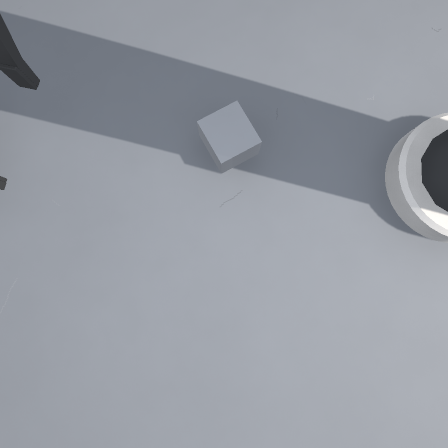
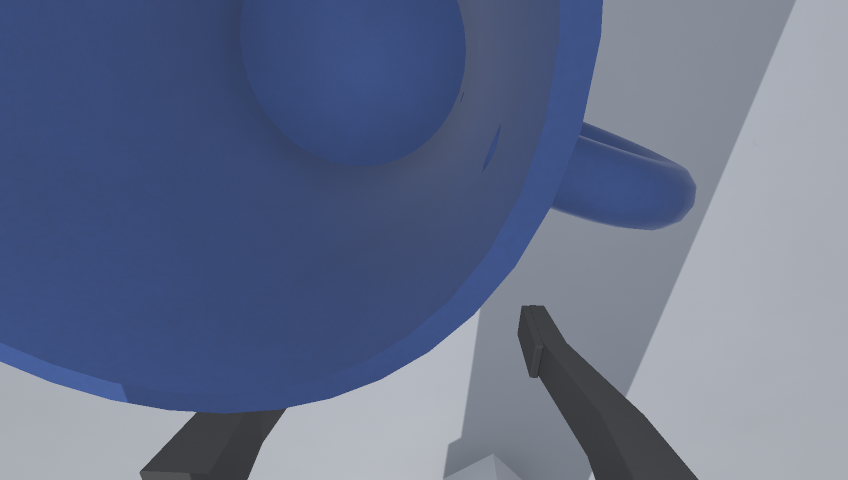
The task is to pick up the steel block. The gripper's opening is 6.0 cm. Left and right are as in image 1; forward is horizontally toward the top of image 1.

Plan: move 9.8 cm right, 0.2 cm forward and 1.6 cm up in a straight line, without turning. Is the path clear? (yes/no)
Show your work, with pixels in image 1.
Path of the gripper's tip: [13, 131] to [164, 116]
Height above the table: 3.2 cm to 4.8 cm
Nothing is in the way.
Answer: yes
